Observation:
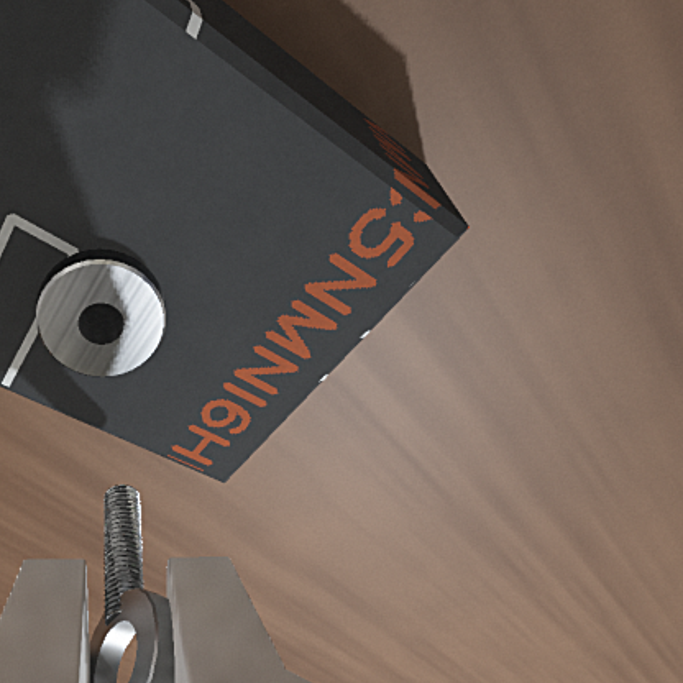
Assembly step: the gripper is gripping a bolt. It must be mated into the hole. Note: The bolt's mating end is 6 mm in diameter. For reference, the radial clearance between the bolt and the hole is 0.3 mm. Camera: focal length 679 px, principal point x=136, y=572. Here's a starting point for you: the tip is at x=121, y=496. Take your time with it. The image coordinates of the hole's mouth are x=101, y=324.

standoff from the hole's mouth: 8.0 mm
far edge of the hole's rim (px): x=101, y=344
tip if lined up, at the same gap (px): x=101, y=358
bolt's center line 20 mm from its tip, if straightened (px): x=124, y=594
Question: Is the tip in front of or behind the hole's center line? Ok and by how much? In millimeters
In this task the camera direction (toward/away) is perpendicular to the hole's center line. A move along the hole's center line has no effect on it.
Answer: 26.5 mm behind
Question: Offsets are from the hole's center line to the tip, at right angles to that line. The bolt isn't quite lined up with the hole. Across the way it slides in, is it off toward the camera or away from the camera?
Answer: away
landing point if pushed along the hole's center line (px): x=120, y=462
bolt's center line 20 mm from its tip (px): x=124, y=594
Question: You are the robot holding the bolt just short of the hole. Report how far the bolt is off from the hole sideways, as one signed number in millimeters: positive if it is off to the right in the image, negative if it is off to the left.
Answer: +2.7 mm
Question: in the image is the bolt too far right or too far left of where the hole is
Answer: too far right
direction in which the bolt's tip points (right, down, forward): [-0.03, -0.79, 0.61]
